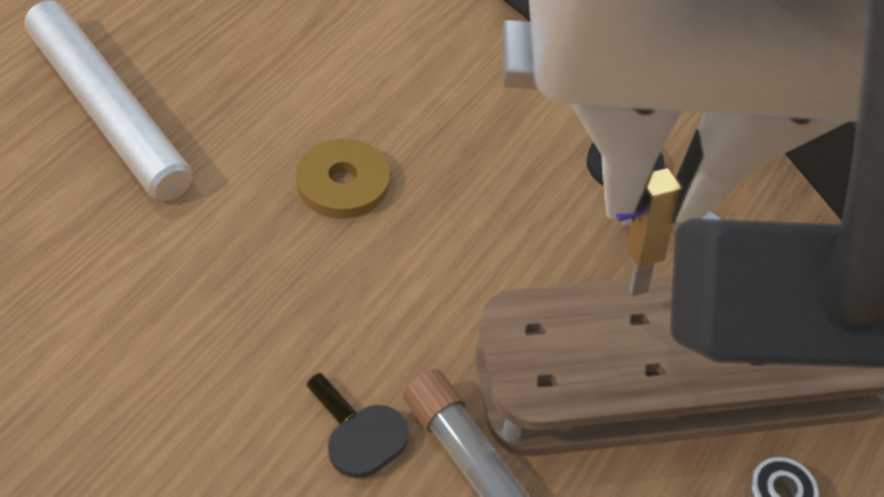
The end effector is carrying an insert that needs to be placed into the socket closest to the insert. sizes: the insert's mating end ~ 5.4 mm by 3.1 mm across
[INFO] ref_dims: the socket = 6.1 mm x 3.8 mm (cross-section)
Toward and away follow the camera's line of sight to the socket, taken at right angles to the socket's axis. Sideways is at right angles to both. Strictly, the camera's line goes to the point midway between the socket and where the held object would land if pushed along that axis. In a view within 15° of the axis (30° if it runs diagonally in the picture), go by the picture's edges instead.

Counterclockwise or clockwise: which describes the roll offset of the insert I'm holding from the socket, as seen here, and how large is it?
Counterclockwise, 11°.

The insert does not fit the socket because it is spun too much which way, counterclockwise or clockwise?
counterclockwise

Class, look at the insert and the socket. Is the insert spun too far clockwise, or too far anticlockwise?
anticlockwise

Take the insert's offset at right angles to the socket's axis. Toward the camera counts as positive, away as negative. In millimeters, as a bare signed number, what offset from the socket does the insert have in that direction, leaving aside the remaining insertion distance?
-1.4

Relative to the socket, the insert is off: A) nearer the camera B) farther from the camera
B

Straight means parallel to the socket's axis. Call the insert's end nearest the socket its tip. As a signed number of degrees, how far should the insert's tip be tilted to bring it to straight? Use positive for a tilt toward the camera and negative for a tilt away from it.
-3°

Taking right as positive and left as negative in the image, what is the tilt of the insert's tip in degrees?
5°

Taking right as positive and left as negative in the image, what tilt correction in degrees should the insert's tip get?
-5°

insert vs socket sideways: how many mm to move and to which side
3.1 mm, right

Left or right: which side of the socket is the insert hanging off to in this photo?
left

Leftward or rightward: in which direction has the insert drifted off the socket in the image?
Leftward
